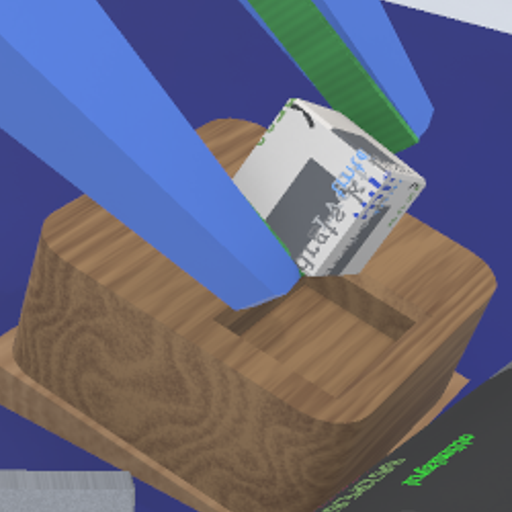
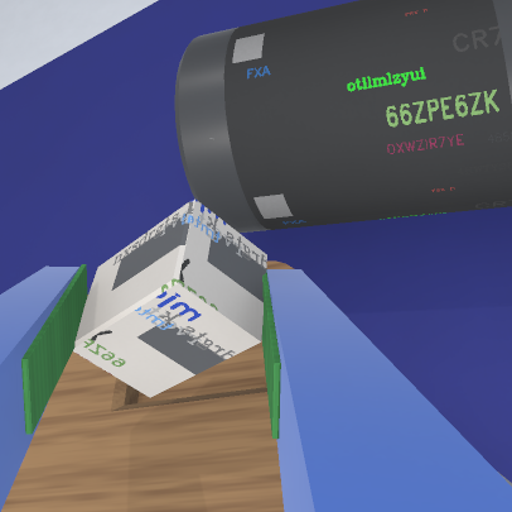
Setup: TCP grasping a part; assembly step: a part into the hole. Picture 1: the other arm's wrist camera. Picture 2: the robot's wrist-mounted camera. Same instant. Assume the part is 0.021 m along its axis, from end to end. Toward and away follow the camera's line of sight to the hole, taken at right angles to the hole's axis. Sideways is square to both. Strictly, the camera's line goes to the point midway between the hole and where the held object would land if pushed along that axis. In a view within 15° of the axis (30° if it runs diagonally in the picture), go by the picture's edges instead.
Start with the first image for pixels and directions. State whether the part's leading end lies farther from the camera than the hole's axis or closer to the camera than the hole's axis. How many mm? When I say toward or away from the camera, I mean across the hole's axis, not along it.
9 mm closer
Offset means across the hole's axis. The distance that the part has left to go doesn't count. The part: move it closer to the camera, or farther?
Farther
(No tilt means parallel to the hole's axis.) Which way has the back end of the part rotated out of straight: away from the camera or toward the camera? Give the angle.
Away from the camera, 23°
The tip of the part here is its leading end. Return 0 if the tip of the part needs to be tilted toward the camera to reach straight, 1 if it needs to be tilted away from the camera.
1
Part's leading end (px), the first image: (289,241)
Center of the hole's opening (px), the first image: (327,317)
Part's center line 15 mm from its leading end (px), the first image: (342,169)
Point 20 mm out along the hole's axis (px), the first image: (363,228)
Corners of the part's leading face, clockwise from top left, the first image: (220,204), (272,209), (352,274), (308,276)
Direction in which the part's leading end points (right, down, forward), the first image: [-0.59, 0.75, 0.29]
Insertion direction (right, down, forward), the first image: [-0.30, 0.70, 0.65]
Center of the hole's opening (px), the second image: (192,342)
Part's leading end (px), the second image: (211,328)
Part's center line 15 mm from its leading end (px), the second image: (154,288)
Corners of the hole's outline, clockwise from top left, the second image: (134,309), (260,287), (262,383), (119,401)
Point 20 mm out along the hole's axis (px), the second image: (155,297)
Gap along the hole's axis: 18 mm
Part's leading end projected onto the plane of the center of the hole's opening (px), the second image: (240,368)
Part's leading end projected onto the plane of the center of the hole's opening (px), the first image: (259,321)
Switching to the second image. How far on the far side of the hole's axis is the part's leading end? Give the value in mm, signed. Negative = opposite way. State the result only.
-13
